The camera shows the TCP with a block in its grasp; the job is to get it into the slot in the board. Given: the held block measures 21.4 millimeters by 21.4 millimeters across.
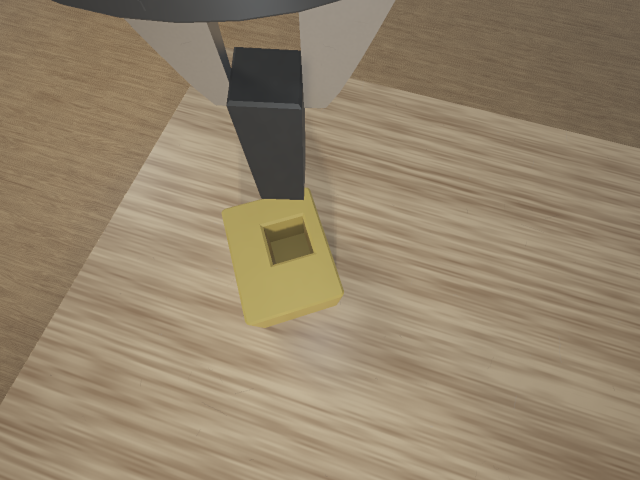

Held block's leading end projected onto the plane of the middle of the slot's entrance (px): [290, 210]
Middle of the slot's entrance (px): [287, 238]
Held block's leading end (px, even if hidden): [284, 181]

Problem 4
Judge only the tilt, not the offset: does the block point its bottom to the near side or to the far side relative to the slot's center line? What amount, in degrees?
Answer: Far side, 3°

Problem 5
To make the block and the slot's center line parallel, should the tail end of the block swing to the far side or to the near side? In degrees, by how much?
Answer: Far side, 3°

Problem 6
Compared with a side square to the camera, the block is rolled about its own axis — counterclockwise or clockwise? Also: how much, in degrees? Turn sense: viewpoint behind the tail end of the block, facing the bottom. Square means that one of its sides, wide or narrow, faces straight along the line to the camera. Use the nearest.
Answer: Clockwise, 12°
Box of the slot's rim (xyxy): [262, 215, 313, 264]
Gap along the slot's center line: 36.5 mm

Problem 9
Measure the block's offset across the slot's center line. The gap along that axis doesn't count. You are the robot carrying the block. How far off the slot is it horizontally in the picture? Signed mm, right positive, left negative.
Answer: +5.3 mm

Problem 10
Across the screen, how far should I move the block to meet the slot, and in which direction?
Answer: 5.3 mm to the left
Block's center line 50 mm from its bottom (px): [272, 113]
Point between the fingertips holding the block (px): [271, 102]

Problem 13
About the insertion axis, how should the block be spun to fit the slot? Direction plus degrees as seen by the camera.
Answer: CCW 18°

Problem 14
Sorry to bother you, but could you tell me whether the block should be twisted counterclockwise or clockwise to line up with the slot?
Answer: Counterclockwise
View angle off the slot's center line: 20°
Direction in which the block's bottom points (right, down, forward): [-0.04, 0.27, 0.96]

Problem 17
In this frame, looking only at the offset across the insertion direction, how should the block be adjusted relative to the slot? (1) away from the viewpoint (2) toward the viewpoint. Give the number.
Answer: 2

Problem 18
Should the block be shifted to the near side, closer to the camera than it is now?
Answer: Yes
